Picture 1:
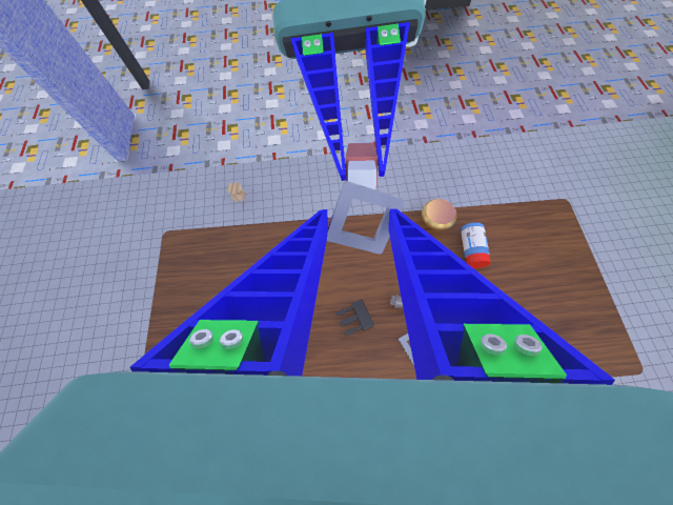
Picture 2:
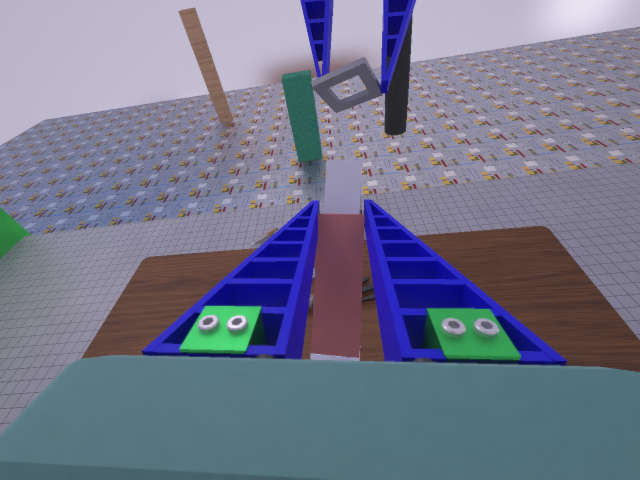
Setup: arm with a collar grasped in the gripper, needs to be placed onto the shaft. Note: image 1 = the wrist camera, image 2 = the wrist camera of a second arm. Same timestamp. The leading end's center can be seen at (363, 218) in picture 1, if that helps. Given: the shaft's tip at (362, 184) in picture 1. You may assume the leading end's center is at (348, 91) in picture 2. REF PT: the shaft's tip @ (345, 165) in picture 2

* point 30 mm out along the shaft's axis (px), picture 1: (362, 196)
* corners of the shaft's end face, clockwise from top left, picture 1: (347, 170), (376, 169), (375, 197), (348, 197)
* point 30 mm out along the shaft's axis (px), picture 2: (346, 120)
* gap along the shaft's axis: 54.3 mm
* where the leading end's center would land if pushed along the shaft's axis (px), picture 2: (345, 169)
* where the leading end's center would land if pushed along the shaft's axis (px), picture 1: (362, 192)
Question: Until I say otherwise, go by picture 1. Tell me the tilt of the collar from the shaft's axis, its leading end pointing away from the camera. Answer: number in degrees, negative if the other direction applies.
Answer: -2
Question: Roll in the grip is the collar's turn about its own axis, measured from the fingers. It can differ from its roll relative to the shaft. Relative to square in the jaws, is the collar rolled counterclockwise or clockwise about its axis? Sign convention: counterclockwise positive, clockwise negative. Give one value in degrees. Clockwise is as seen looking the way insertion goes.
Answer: -20
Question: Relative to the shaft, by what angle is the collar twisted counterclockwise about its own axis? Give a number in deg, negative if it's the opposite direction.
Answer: -20
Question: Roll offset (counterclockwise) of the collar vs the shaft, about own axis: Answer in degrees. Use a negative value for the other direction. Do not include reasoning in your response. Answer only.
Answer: -20
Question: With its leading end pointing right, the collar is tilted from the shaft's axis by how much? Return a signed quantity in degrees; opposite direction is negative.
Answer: -8
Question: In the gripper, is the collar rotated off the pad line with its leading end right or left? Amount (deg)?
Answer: Unclear from this view: somewhere between 23° left and 13° right. A closer look or another angle would help.
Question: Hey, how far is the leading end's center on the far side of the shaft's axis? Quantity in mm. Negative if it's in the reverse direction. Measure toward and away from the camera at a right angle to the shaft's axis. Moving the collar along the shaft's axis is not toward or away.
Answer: 6.3
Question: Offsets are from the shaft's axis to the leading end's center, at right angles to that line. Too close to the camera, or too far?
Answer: Too far.
